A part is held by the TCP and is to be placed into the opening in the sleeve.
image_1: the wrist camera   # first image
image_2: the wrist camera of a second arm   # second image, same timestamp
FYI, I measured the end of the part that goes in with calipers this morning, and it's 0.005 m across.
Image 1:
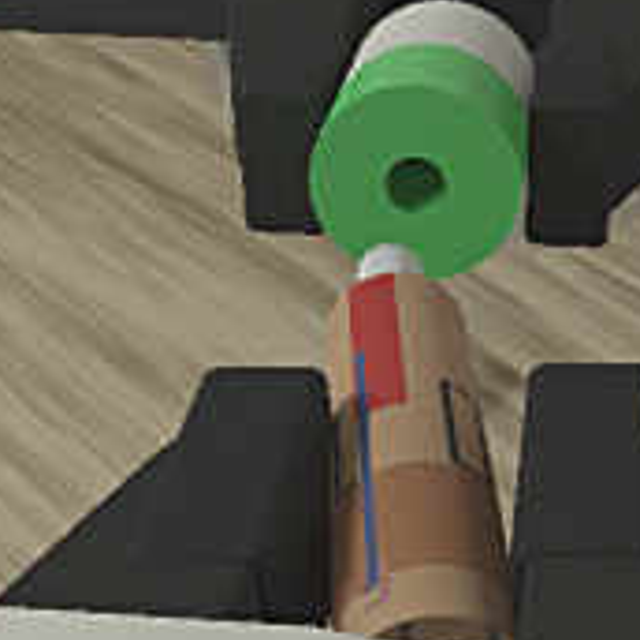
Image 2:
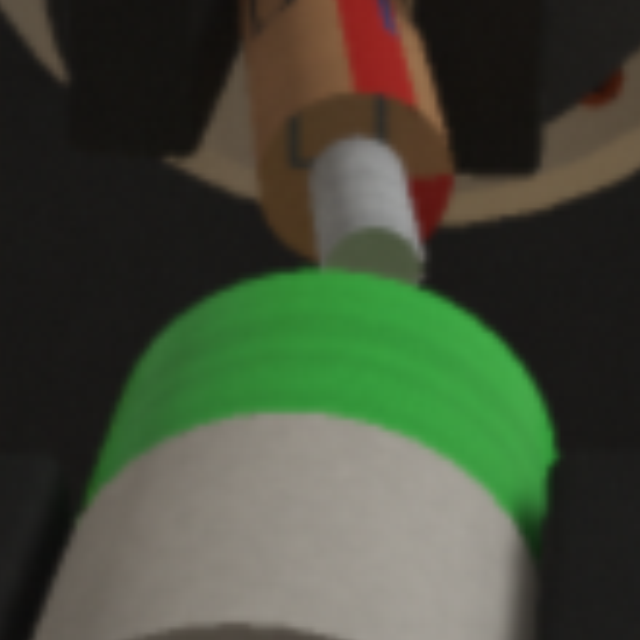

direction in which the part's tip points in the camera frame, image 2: [0.17, 0.41, -0.90]
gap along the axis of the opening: 17 mm
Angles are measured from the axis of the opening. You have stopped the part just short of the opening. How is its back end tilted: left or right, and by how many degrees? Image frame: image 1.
Right, 10.2°
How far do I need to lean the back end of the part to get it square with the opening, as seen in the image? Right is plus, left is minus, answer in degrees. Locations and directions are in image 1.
-10.2°
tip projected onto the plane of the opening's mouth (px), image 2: (332, 460)
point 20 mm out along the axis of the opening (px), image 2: (380, 245)
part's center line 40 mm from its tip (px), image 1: (423, 598)
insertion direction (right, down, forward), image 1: [0.03, -0.40, 0.92]
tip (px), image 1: (389, 271)
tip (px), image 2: (372, 270)
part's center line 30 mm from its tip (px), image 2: (329, 35)
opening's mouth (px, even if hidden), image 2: (334, 465)
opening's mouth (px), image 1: (415, 185)
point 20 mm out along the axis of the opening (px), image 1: (383, 291)
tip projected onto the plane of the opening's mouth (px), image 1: (416, 183)
